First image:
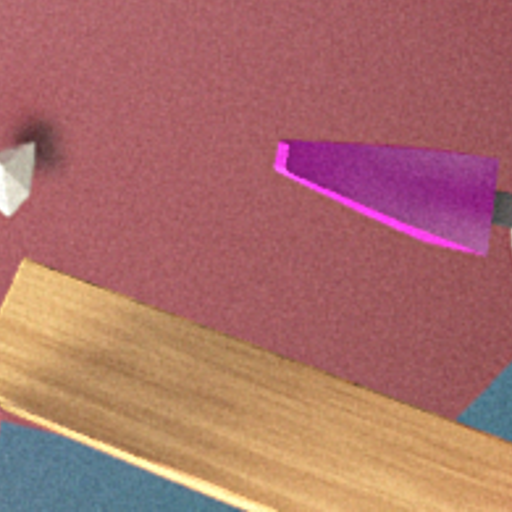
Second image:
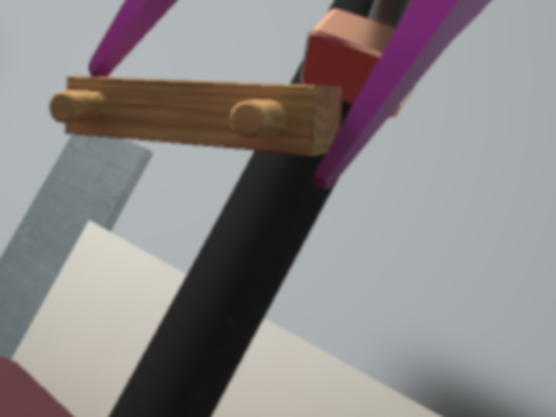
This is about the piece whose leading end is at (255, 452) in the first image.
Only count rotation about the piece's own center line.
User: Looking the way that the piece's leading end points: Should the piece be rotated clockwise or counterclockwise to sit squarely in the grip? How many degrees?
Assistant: 20° counterclockwise
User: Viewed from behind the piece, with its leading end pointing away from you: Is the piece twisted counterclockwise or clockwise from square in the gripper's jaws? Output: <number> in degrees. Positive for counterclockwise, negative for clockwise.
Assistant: -20
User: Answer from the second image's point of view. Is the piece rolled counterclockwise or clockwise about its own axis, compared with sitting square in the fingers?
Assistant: counterclockwise
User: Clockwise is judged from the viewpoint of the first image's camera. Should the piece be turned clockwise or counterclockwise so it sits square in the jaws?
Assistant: counterclockwise
